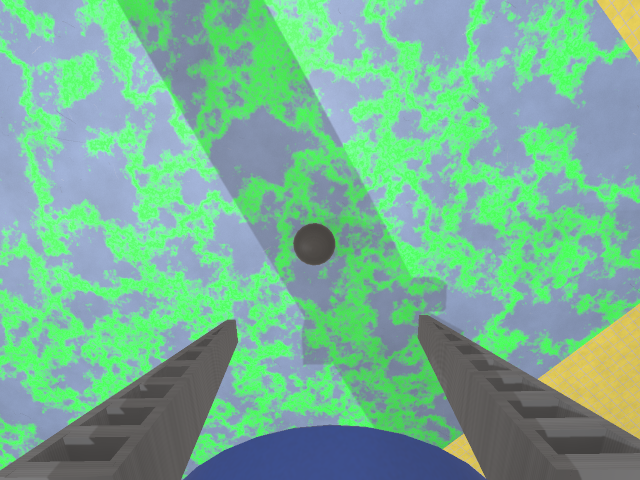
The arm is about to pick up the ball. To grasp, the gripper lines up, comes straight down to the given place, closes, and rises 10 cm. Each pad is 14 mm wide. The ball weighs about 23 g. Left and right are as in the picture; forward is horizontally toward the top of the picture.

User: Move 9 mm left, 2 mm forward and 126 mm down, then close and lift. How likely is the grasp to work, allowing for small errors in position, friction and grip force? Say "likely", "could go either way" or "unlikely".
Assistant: likely

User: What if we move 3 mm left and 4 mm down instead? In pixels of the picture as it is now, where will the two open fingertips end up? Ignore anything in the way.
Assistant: [234, 326] and [410, 322]

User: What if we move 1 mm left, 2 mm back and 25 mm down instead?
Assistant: [248, 311] and [402, 308]

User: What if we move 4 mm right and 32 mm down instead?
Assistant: [259, 302] and [407, 299]

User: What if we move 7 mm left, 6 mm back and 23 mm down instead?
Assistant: [237, 317] and [393, 314]

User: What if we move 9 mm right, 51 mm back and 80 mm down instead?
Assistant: [280, 331] and [391, 328]

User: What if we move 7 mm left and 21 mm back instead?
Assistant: [227, 363] and [402, 360]

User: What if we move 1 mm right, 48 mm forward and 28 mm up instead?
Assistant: [208, 261] and [457, 254]
